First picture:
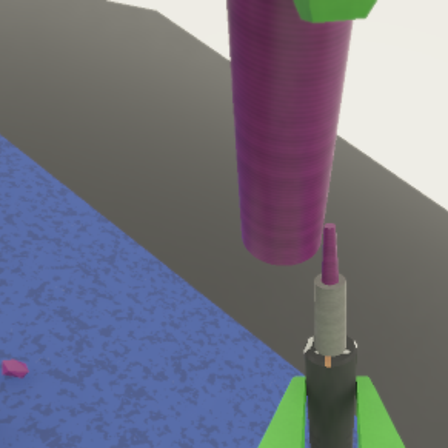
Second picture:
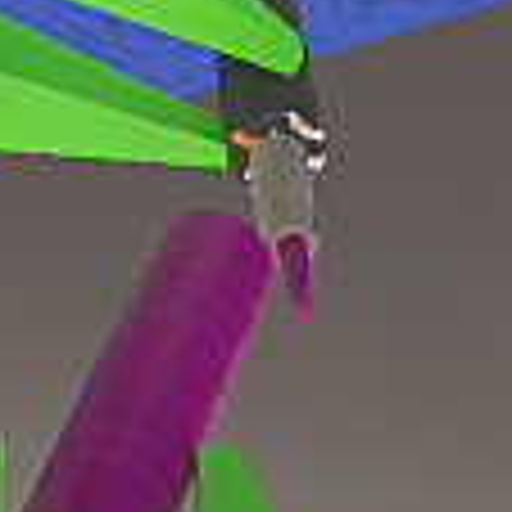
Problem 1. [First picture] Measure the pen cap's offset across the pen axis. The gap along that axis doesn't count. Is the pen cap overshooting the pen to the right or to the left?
left
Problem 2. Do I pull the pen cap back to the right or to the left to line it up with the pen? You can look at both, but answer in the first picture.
right
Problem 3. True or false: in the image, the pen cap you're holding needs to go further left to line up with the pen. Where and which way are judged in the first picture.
False
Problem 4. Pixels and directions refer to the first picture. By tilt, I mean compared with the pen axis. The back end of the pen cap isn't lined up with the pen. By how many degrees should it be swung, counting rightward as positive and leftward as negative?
-7°
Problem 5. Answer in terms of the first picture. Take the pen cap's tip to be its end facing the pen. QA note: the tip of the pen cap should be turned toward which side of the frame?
Right
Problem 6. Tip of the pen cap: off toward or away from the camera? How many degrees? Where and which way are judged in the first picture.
Away, 18°
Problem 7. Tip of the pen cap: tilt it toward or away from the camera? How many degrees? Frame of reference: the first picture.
Toward, 18°
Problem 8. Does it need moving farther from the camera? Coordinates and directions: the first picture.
Yes.
